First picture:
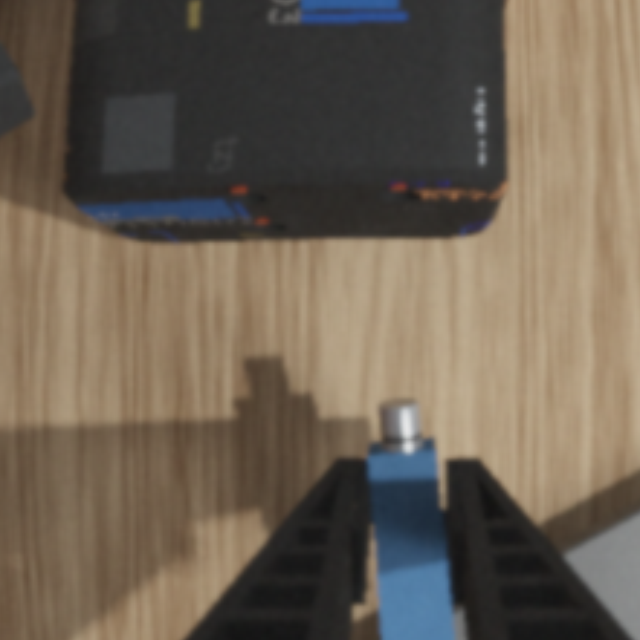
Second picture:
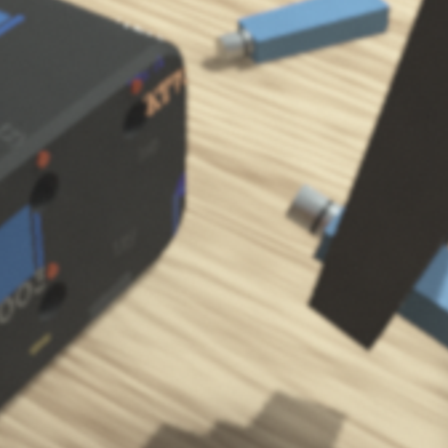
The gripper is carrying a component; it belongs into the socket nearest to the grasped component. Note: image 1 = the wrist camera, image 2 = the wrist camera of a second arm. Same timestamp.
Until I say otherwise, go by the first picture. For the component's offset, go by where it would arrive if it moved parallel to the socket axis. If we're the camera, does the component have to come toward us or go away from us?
toward us
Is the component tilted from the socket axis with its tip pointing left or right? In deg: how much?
left, 5 deg
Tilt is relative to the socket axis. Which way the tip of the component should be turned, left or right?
It should be turned to the right.
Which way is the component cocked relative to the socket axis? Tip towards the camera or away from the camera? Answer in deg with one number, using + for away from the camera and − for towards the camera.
-16
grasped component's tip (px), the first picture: (398, 402)
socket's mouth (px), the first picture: (398, 196)
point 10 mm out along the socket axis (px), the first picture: (398, 270)
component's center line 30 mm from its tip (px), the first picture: (416, 607)
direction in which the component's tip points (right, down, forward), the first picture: [-0.08, -0.93, -0.35]
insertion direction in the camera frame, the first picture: [0.00, -1.00, -0.07]
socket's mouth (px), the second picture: (135, 119)
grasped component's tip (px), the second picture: (295, 200)
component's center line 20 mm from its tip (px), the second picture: (422, 280)
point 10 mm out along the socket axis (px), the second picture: (192, 143)
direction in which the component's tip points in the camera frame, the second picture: [-0.83, -0.51, 0.22]
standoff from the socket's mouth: 2.72 cm
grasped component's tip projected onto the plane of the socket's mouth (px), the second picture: (136, 130)
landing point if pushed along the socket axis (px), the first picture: (398, 199)
